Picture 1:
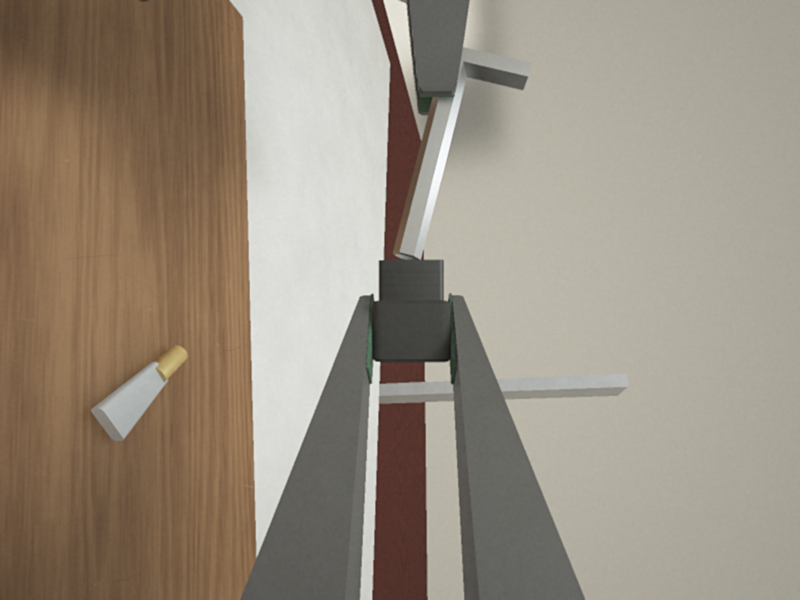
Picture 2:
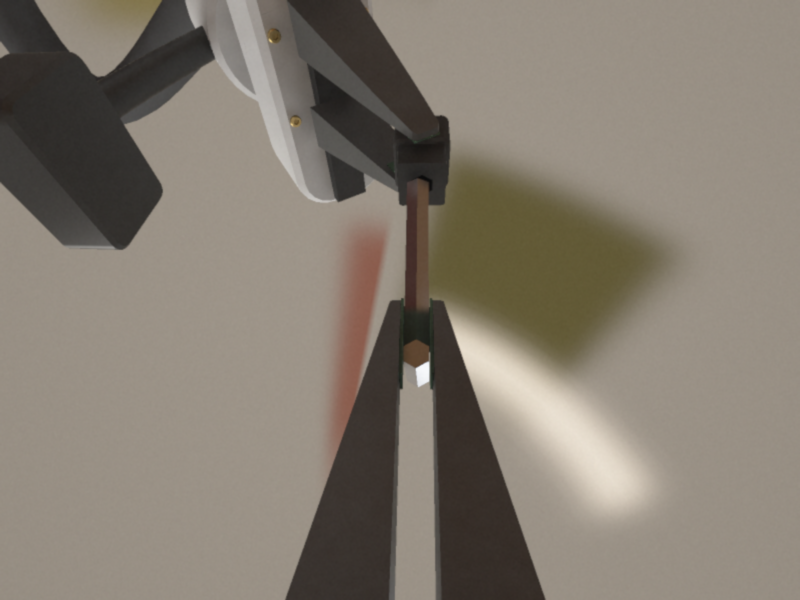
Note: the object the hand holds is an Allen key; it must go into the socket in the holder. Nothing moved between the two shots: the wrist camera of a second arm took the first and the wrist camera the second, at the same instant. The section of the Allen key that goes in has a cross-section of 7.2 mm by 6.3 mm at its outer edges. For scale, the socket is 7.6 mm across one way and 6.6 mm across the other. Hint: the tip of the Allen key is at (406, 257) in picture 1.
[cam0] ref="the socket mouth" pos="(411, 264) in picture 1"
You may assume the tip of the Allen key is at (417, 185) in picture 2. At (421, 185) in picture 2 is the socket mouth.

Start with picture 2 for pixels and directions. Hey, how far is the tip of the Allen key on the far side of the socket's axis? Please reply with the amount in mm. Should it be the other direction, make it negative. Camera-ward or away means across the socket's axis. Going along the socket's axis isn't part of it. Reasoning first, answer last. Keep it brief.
Picture 2: leading end at (417, 185), socket at (421, 185)
Picture 1: leading end at (406, 257), socket at (411, 264)
Let g be the gap along the axis, d the offset away from picture 2's camera, and s the offset to the right in picture 2
s ≈ -1.2 mm
In picture 2 it looks -0.1 mm out along the axis: 0.61 g + 0.8 d + 0.01 s = -0.1
In picture 1 it looks 1.7 mm out along the axis: 0.99 g - 0.16 s = 1.7
Solving: g = 1.5 mm, d = -1.3 mm
=> -1.3
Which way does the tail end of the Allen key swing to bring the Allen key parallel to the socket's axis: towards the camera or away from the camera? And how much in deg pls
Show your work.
If it were straight, the Allen key would be seen about 37° from end-on
It's seen about 52° from end-on
Its tail end leans 52 - 37 = 15° away from the camera, so its leading end points towards the camera
=> 15° towards
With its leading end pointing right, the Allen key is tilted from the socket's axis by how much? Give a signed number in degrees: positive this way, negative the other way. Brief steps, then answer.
Leading end at (417, 185)
50 mm back along its center line: (416, 346)
If it were straight, that would be at (417, 324)
The difference has a component of 0.9 px left
At about 4.19 px/mm, that's 0.9 / 4.19 = 0.2 mm
Its tail end leans asin(0.2 / 50) = 0° that way
=> 0
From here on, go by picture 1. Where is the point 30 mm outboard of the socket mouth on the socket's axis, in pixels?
(410, 149)
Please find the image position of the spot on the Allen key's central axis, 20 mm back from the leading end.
(425, 182)
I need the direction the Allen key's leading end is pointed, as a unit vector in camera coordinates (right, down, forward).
[-0.25, 0.97, -0.06]
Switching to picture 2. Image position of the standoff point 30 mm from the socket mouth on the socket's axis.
(422, 257)
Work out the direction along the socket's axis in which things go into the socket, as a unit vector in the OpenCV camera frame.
[0.03, -0.79, 0.61]
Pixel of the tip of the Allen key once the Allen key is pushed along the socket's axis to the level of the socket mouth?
(417, 182)
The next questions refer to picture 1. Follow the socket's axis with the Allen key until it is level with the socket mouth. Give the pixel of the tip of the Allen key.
(406, 263)
